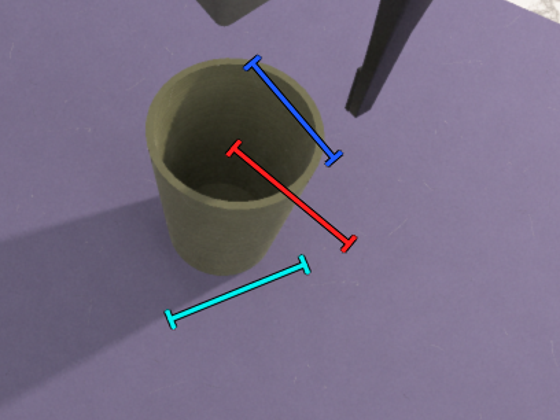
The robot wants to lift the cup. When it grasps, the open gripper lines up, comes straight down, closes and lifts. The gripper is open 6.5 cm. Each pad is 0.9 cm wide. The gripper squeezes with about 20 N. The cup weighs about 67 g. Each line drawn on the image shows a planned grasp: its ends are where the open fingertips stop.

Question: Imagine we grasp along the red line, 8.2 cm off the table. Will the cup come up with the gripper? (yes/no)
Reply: yes
